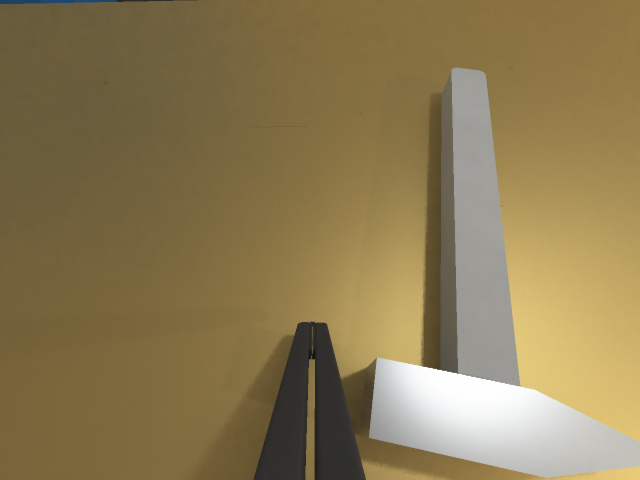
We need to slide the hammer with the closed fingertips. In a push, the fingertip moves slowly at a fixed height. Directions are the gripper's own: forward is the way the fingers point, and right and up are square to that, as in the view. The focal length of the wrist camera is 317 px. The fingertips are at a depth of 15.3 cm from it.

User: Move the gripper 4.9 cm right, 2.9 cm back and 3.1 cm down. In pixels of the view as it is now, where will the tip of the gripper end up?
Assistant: [427, 428]

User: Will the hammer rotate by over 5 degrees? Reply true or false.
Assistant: true
